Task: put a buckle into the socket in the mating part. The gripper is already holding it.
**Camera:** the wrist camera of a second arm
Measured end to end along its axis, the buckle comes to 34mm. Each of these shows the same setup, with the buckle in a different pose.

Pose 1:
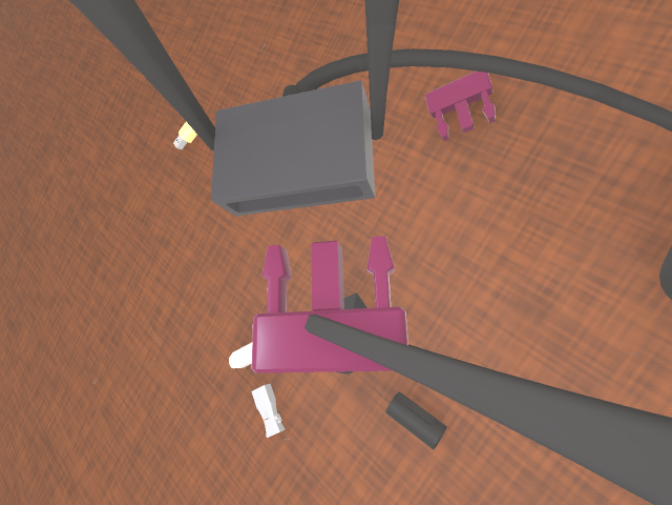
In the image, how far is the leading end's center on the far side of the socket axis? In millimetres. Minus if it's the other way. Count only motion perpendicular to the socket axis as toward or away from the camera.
6.2
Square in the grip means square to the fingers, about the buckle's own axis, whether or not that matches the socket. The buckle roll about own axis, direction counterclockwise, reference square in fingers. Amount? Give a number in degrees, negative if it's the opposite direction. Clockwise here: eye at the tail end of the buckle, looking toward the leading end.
-4
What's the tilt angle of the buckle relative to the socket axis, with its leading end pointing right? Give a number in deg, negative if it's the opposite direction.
0
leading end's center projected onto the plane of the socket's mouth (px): [326, 208]

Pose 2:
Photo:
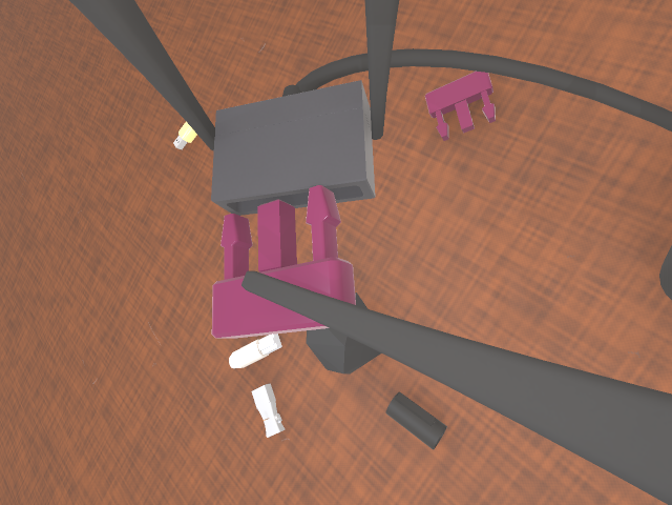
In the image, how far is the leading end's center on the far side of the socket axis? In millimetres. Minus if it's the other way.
1.9
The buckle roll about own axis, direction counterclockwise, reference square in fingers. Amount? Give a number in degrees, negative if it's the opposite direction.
20
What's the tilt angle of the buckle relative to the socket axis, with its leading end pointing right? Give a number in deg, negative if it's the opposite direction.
-2
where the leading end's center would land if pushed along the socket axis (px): [276, 202]

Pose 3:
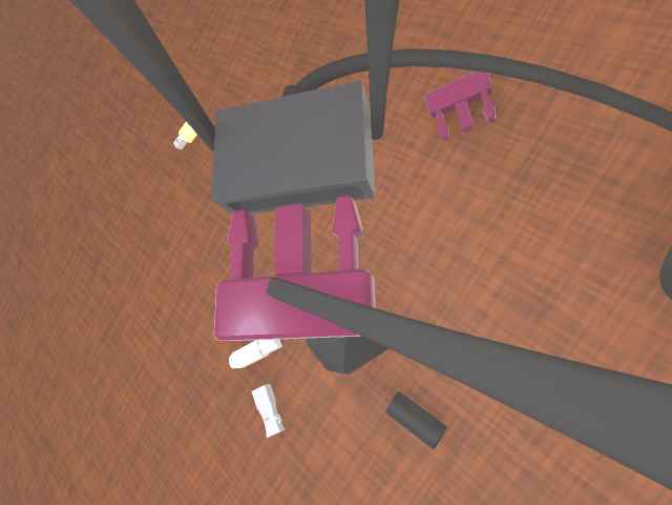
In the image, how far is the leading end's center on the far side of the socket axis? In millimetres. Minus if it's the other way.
0.0
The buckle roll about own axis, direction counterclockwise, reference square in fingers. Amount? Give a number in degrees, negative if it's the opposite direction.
0
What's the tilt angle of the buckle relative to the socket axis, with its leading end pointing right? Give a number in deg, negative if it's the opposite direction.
0
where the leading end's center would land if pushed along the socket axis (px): [293, 200]

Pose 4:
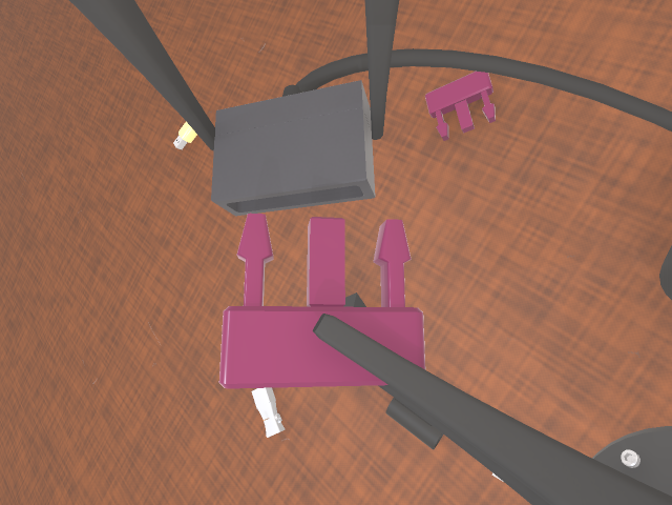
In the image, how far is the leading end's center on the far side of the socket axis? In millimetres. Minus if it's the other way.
-17.7
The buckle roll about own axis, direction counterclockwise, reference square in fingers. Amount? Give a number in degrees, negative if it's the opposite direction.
8
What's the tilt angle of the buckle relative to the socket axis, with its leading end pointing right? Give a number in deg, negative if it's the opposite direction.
1
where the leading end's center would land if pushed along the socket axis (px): [324, 170]

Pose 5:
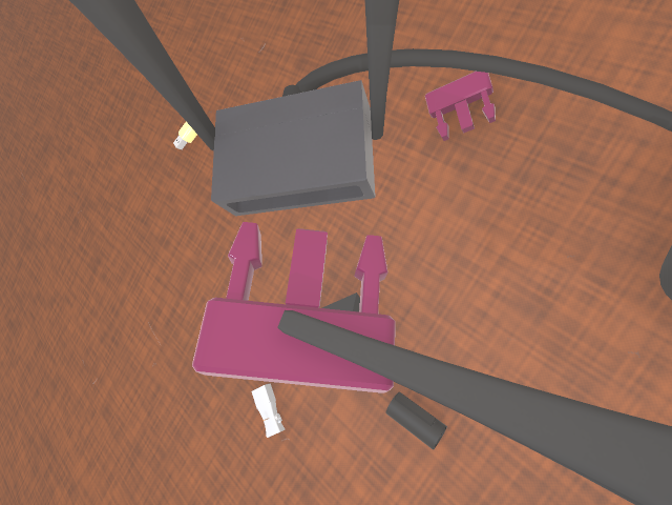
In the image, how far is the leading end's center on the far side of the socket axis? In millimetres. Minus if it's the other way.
-8.2
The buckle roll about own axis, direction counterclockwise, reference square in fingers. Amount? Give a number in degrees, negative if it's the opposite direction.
1
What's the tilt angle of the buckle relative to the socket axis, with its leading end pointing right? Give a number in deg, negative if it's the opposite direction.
8
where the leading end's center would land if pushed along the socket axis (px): [311, 187]

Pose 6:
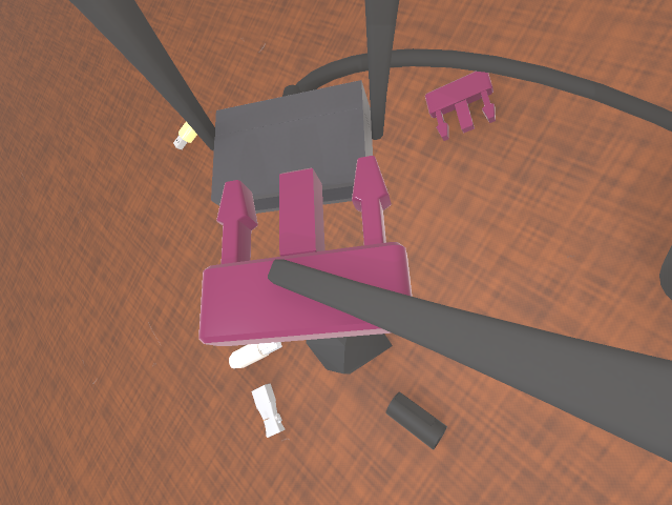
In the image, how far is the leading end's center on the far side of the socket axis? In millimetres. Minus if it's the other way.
-20.9
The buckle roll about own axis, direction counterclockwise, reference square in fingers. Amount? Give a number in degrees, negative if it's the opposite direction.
-2
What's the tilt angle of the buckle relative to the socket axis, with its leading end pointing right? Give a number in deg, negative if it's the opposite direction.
-1
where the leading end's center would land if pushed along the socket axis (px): [301, 163]

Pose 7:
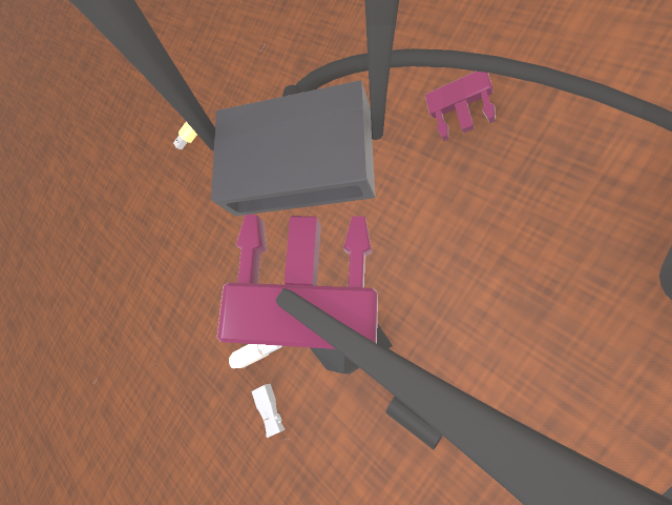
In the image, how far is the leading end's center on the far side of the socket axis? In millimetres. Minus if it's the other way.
3.0
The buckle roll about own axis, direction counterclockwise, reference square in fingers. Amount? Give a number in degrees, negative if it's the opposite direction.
0
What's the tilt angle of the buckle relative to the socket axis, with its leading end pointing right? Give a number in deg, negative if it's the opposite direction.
5
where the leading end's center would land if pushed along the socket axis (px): [305, 204]

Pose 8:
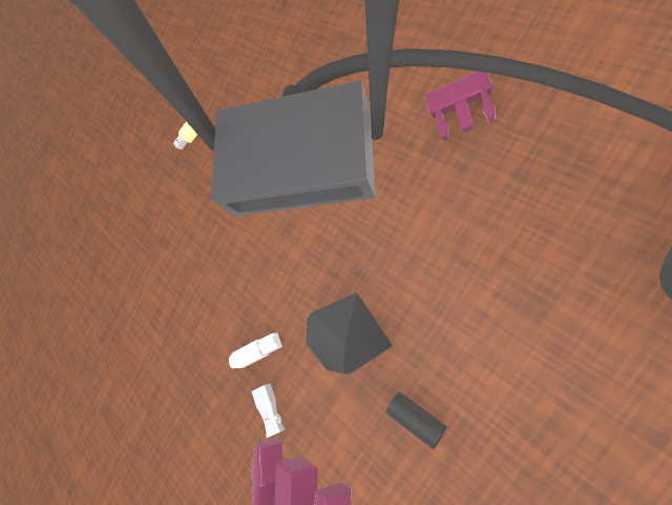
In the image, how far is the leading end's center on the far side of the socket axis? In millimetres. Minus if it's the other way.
2.1
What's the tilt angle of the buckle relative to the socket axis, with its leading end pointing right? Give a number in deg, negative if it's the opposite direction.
2
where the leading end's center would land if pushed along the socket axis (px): [296, 203]
